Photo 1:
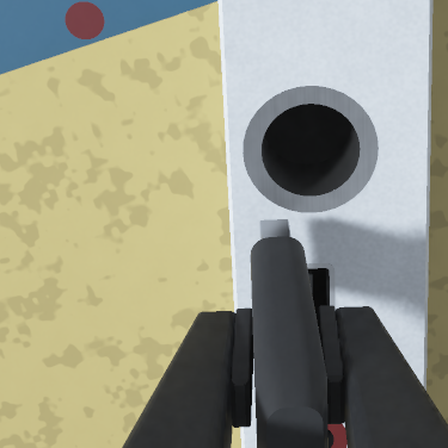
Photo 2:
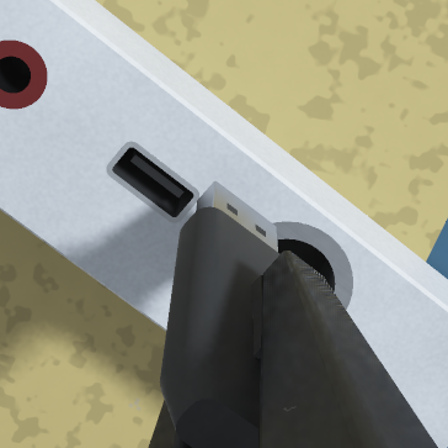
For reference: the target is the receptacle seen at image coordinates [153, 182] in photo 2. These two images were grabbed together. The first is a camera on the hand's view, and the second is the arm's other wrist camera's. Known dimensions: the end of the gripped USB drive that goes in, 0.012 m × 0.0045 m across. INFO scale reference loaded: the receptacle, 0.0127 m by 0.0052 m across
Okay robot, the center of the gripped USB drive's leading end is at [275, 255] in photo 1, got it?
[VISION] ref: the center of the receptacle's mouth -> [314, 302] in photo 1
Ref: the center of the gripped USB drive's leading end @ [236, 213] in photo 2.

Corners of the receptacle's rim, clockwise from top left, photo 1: [297, 268], [329, 267], [330, 335], [299, 336]
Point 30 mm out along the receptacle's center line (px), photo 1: [324, 418]
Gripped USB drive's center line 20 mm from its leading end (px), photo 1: [281, 316]
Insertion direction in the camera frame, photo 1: [-0.03, -0.28, 0.96]
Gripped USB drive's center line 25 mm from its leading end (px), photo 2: [236, 303]
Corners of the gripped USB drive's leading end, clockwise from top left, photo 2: [215, 179], [277, 226], [257, 246], [196, 200]
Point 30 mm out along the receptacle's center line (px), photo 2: [126, 268]
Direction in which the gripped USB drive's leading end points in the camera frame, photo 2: [-0.02, -0.30, 0.95]
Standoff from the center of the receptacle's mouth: 5.6 mm
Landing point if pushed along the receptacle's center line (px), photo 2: [237, 199]
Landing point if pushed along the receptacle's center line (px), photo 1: [275, 239]
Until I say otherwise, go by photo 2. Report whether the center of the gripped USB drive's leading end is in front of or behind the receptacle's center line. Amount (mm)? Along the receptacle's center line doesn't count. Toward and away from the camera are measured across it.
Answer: 0.5 mm behind
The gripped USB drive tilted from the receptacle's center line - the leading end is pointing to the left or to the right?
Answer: Left
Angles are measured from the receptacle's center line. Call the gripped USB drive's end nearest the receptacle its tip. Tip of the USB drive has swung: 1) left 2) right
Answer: 1
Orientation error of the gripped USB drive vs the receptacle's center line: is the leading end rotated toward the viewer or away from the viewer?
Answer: Toward
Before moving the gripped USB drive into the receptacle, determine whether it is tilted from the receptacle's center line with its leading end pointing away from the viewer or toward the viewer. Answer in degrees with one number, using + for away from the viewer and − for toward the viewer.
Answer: -3
